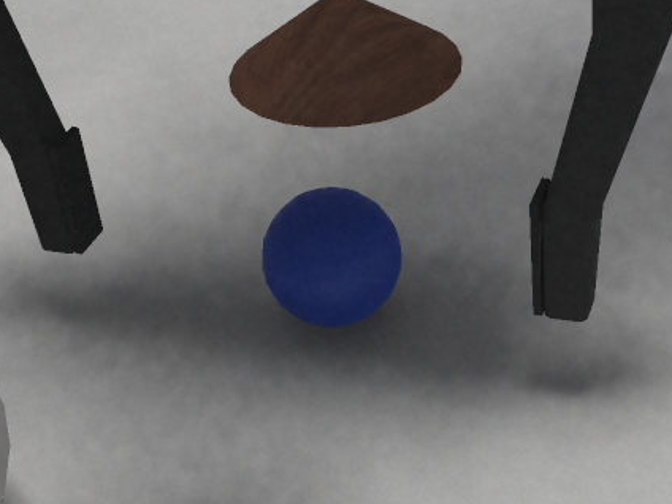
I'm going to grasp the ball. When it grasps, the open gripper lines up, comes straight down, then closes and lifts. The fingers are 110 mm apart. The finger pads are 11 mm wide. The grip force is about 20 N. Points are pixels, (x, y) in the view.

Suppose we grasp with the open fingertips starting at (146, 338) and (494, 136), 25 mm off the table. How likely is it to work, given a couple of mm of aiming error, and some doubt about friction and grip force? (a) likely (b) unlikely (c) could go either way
c
